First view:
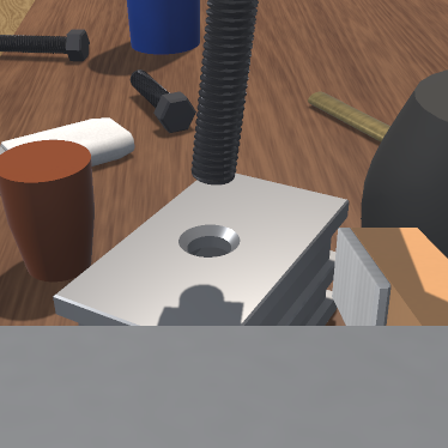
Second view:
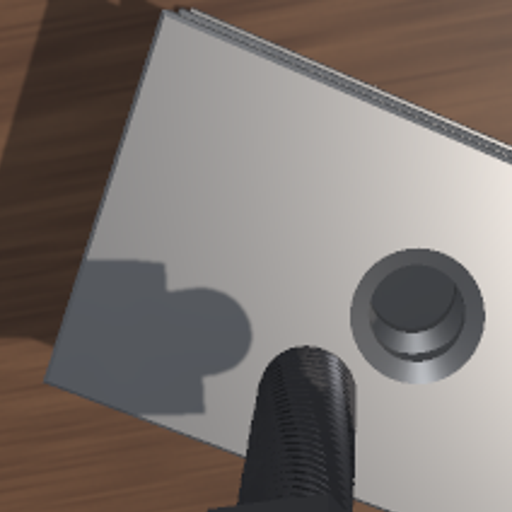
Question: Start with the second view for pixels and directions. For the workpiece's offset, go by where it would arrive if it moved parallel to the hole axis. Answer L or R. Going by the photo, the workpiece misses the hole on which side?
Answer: L

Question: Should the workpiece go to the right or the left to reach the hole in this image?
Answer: The right

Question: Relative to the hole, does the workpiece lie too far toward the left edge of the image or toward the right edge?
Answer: It lies too far toward the left edge.

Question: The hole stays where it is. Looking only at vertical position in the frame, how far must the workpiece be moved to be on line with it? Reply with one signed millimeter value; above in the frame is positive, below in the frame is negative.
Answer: +2.2 mm

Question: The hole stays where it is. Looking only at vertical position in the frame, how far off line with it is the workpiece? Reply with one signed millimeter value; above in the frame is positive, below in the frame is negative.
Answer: -2.2 mm

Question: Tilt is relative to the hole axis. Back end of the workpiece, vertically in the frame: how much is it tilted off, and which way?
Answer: 7°, down

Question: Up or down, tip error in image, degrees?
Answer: Up 7°
